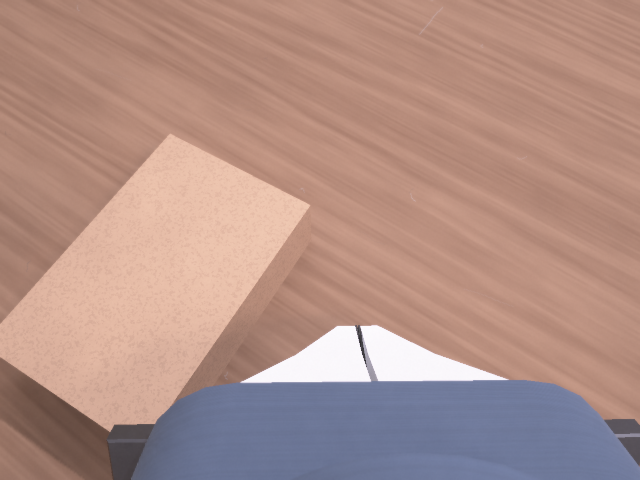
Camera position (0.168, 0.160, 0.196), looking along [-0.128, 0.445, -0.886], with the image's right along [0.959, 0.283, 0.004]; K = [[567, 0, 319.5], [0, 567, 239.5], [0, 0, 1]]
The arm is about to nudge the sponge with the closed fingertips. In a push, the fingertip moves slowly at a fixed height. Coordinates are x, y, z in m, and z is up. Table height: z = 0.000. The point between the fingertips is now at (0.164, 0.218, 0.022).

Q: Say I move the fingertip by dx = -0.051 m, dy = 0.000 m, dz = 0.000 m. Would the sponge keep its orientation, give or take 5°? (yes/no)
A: yes
